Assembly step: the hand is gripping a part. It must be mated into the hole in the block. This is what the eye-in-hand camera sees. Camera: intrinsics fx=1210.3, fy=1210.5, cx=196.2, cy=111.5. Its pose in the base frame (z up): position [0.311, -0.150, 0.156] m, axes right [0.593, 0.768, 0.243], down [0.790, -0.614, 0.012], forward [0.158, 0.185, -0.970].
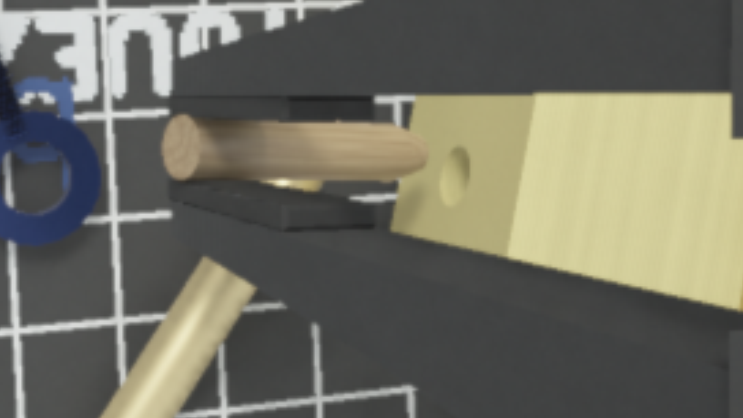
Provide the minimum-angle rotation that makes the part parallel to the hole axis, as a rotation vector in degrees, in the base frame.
[15, -17, -8]
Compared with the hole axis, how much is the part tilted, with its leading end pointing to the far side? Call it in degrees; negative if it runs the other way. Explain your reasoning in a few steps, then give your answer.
If it were straight, the part would be seen about 66° from end-on
It's seen about 43° from end-on
Its rear end leans 66 - 43 = 23° to the near side, so its leading end points to the far side
=> 23
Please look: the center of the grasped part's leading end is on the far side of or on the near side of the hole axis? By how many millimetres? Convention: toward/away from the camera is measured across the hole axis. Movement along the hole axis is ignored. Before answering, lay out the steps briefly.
Leading end at (414, 153), hole at (454, 176)
Gap along the axis ≈ 5.3 mm
Pushed straight in, it lands at (452, 161)
Its miss has a component of 5.7 px to the far side
Scale that way ≈ 3.56 px/mm
Offset = 5.7 / 3.56 = 1.6 mm
=> 1.6 mm to the far side
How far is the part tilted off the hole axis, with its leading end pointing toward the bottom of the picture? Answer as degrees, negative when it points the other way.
-7
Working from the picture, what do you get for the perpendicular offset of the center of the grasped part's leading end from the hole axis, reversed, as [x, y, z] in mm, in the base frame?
[1.2, -1.4, 1.5]
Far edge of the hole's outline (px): (441, 173)
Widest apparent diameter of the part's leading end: 38 px
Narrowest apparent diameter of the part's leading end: 28 px
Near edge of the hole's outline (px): (469, 179)
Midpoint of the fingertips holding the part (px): (203, 146)
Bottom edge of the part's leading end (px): (412, 172)
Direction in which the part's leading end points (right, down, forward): [0.80, 0.04, 0.59]
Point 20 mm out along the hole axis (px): (307, 146)
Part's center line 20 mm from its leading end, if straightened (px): (266, 123)
